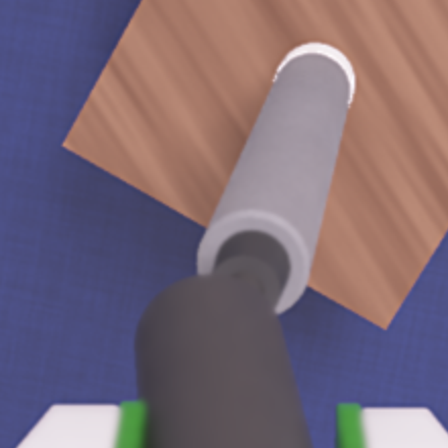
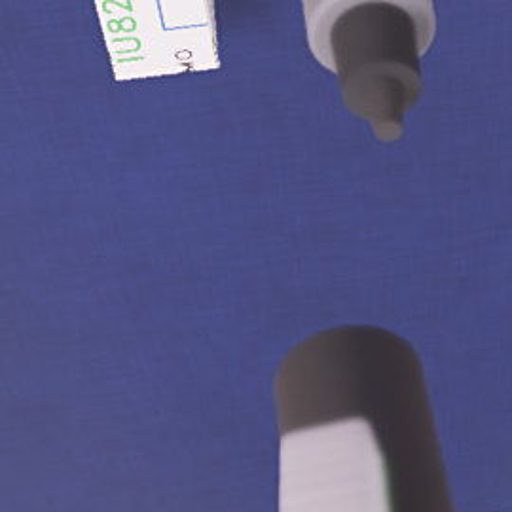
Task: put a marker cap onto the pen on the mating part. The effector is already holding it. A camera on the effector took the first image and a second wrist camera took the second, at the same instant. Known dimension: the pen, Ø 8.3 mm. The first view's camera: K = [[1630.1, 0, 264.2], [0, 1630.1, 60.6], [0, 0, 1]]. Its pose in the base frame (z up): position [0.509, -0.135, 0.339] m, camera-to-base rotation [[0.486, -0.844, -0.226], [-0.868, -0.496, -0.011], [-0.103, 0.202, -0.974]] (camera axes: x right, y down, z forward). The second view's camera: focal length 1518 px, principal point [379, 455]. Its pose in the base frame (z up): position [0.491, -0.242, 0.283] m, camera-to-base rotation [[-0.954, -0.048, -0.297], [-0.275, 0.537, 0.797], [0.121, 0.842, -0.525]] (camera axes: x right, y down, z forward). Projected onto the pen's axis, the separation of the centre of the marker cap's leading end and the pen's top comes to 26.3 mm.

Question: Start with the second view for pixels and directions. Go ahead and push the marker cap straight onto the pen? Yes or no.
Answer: No. Swing the marker cap's tail end 12 degrees further from the camera, pivoting on its leading end. Move the marker cap 6.7 mm to the right. Then push it straight on.
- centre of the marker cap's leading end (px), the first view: [208, 341]
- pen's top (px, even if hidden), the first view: [238, 307]
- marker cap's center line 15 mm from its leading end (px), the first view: [222, 426]
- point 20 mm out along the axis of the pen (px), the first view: [211, 386]
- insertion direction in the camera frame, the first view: [0.10, -0.20, 0.97]
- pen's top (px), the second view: [389, 131]
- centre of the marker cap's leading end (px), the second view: [348, 379]
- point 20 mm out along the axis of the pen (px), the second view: [418, 304]
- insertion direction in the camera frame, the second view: [-0.12, -0.84, 0.53]
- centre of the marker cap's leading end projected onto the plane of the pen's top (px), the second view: [316, 145]
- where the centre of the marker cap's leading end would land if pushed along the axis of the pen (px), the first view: [244, 243]
